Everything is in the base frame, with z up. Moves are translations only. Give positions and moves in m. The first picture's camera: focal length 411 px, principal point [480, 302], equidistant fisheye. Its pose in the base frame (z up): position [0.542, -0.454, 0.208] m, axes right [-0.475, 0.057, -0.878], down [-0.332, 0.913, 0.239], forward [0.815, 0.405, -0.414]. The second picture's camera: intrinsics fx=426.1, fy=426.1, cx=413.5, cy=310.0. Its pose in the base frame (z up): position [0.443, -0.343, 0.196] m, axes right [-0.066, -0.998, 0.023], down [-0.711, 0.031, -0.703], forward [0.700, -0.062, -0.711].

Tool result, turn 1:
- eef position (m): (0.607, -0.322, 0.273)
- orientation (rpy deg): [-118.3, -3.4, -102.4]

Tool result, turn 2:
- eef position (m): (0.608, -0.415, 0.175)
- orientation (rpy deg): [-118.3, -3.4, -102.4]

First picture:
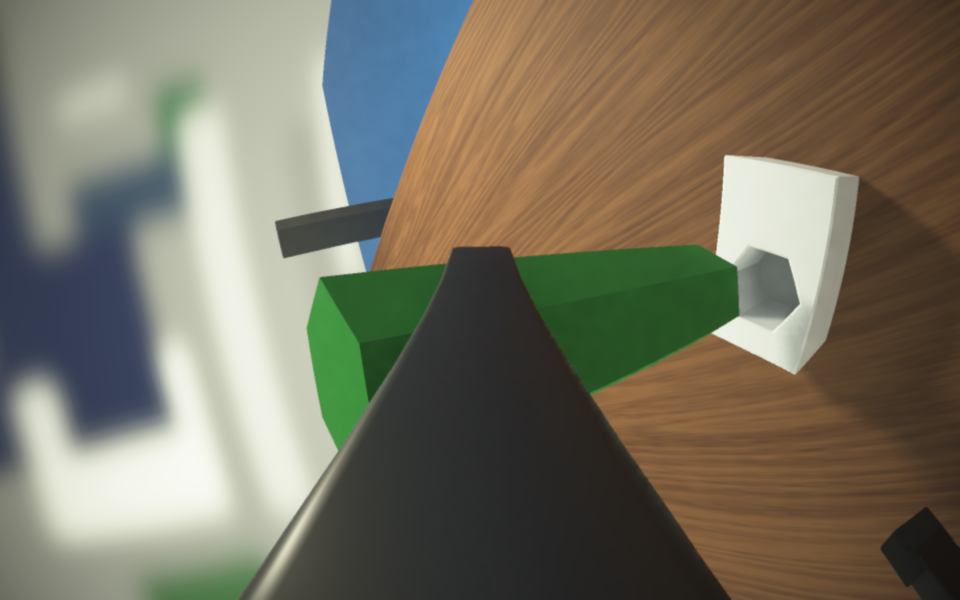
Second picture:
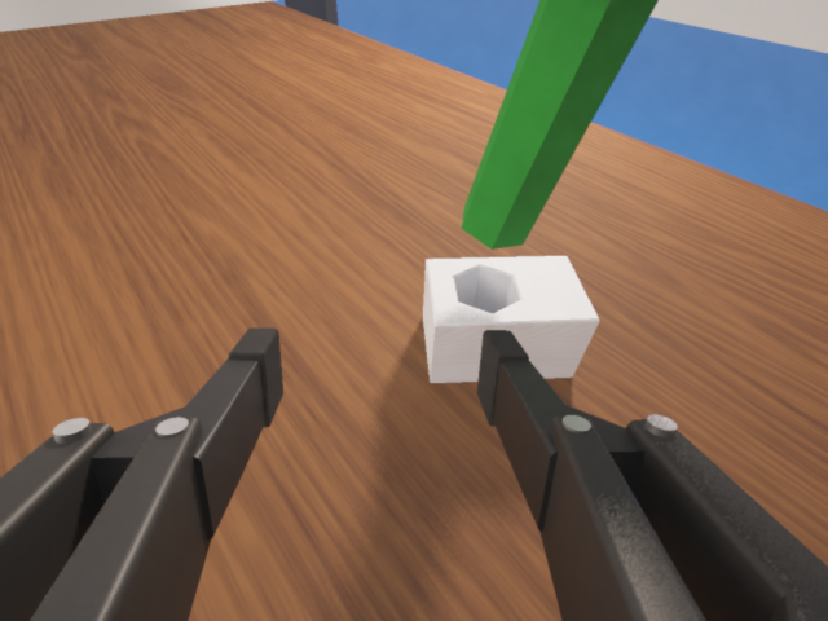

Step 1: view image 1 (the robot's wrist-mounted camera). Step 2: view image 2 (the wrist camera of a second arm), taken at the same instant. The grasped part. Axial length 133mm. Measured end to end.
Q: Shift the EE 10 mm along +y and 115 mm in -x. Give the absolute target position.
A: (0.493, -0.405, 0.175)
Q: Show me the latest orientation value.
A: [-118.3, -3.4, -102.4]
